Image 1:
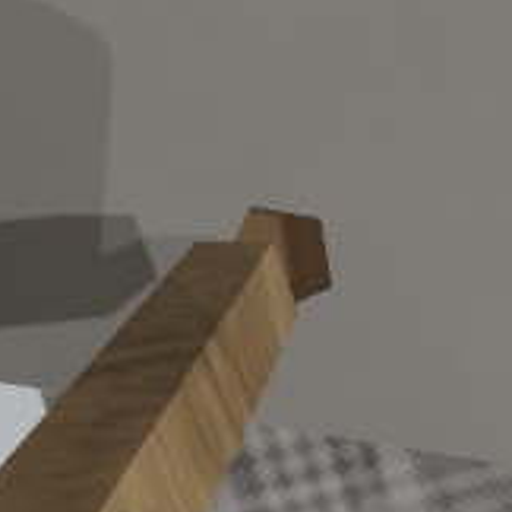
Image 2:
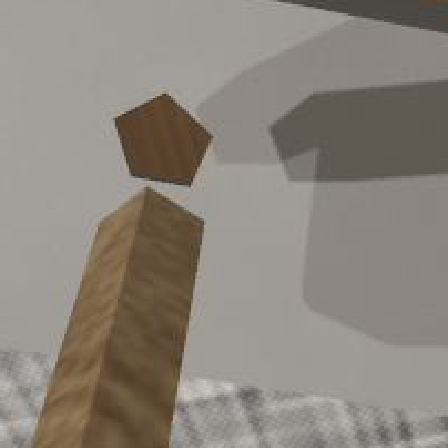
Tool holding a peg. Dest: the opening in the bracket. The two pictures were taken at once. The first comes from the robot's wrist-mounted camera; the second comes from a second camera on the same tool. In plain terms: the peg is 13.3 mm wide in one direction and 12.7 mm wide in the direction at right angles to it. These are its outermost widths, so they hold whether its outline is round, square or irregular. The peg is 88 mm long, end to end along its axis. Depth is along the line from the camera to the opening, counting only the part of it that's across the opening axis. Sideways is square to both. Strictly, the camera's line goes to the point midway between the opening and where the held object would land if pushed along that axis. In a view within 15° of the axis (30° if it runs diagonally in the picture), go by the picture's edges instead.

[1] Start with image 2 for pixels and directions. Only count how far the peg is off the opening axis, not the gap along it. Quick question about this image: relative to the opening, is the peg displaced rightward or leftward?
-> It's displaced rightward.
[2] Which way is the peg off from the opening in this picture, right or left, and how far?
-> Right, 2.8 mm
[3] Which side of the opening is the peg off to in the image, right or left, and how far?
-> Right, 2.8 mm
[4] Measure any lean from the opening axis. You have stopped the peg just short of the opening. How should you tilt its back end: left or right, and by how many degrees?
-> Left, 2°
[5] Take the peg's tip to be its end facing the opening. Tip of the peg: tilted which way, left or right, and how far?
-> 2° to the left
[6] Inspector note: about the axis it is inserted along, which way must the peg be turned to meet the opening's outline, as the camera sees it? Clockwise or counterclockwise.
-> clockwise
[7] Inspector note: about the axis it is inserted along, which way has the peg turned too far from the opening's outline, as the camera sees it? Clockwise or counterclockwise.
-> counterclockwise
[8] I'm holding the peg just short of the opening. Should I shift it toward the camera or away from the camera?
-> I should shift it toward the camera.
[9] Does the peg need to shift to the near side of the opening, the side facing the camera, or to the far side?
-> near
